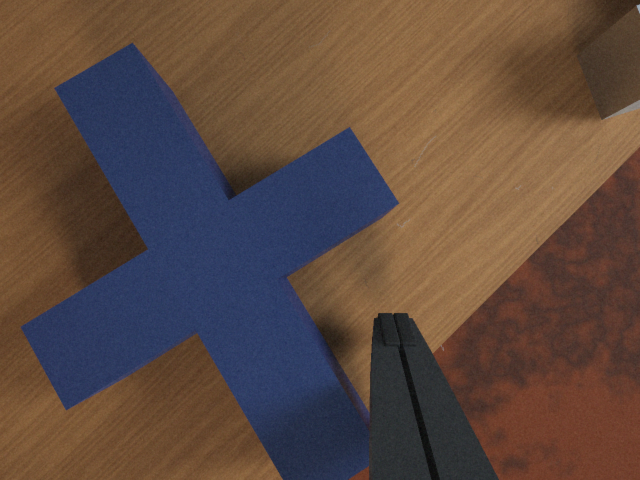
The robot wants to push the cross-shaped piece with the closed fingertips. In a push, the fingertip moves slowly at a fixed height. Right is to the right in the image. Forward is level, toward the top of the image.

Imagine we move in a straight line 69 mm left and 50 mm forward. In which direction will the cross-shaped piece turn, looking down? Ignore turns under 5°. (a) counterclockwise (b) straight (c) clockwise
a

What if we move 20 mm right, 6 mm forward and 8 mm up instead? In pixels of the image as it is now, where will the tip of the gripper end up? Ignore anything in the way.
(456, 311)

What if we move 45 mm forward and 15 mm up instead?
(398, 188)
